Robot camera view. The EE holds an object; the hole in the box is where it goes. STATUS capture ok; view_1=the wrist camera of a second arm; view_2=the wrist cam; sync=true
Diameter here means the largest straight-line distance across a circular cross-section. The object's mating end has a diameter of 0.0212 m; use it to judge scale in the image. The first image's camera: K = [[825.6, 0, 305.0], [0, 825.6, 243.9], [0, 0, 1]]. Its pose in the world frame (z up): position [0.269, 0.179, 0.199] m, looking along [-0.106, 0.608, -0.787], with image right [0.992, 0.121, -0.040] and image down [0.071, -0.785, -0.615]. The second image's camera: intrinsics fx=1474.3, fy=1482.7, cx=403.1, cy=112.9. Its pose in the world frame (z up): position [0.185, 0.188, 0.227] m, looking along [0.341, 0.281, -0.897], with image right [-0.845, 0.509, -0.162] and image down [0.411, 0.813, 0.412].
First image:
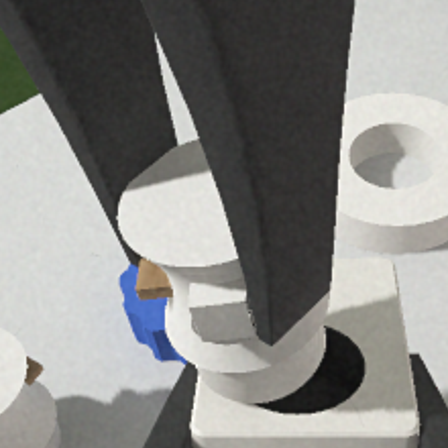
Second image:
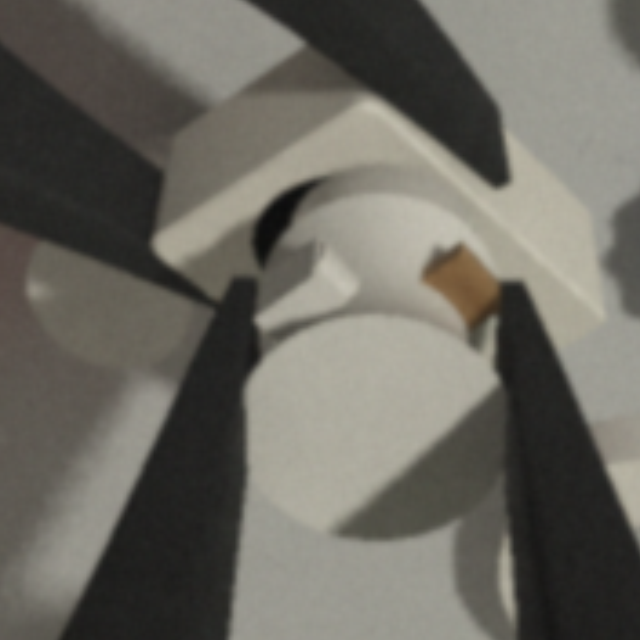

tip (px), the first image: (261, 349)
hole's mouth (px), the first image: (297, 365)
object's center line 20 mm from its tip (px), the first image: (234, 267)
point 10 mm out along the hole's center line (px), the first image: (297, 317)
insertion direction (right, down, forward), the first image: [0.00, 0.83, 0.56]
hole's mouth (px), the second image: (347, 245)
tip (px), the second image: (382, 243)
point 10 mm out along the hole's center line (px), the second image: (344, 309)
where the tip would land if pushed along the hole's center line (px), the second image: (383, 220)
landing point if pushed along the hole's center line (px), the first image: (262, 366)
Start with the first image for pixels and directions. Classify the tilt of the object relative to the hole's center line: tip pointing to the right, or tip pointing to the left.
right
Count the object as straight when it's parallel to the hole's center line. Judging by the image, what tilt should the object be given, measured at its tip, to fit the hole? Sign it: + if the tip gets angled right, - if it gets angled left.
-9°
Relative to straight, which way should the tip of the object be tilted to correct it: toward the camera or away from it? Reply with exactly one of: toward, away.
toward
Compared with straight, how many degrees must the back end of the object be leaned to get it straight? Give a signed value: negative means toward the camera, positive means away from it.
+12°
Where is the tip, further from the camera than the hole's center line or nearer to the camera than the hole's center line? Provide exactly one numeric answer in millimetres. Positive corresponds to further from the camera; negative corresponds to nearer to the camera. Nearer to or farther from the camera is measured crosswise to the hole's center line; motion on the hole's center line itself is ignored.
0
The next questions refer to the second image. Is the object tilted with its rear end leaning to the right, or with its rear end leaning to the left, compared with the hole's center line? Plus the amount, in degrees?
1° left
